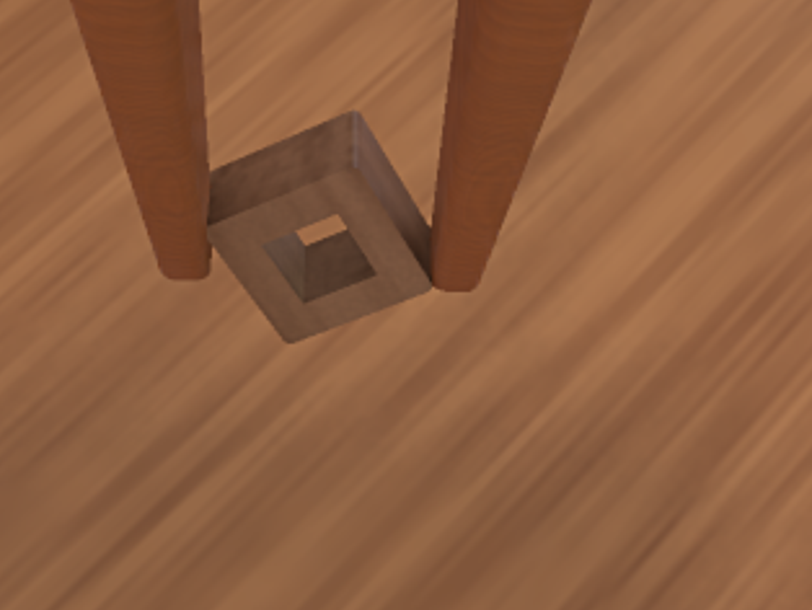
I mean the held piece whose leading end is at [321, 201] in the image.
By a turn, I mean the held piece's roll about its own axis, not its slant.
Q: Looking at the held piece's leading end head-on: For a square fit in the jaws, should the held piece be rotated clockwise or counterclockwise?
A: Counterclockwise
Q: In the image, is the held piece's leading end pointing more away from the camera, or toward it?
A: Away
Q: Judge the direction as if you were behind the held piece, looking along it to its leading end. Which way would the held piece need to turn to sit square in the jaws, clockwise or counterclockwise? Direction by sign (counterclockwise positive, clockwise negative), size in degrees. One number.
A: -30
